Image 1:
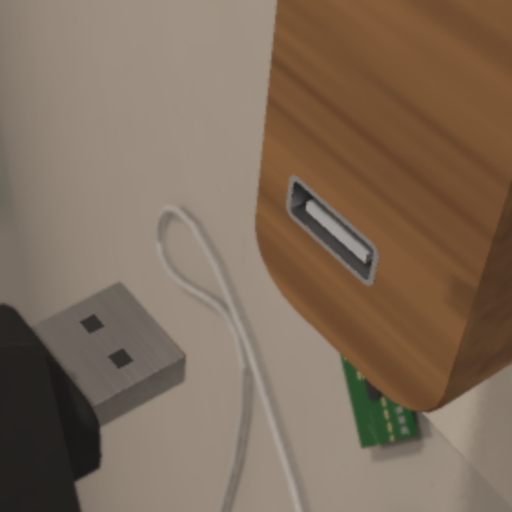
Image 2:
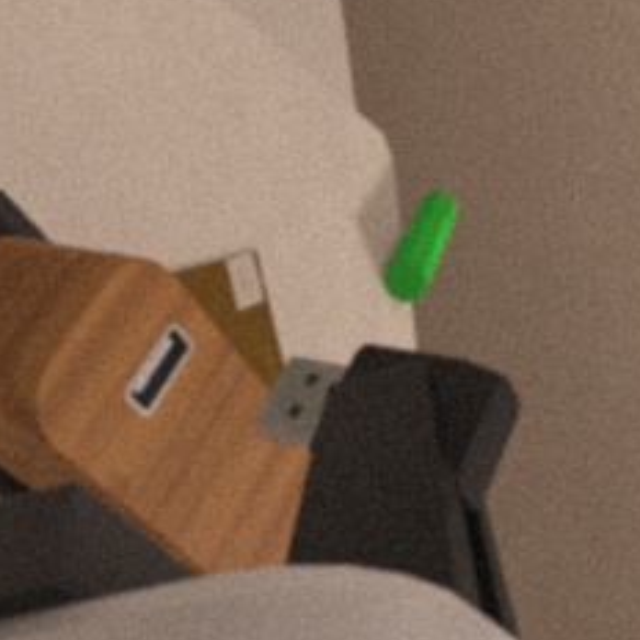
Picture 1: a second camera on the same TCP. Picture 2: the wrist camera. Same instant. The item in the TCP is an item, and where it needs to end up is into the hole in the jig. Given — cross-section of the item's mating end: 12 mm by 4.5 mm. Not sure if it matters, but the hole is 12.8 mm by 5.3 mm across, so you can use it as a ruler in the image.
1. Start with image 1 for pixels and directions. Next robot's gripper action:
It's lined up and straight, so slide it straight in.
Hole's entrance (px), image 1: [330, 229]
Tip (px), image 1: [153, 329]
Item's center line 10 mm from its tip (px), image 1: [70, 373]
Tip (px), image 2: [278, 397]
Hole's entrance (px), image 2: [160, 369]
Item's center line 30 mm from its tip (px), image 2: [465, 436]
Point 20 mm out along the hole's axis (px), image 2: [259, 393]
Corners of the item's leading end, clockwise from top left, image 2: [290, 354], [303, 371], [265, 441], [251, 424]
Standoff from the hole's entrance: 23.5 mm
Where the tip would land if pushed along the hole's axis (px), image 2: [160, 368]
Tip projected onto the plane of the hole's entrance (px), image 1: [329, 229]
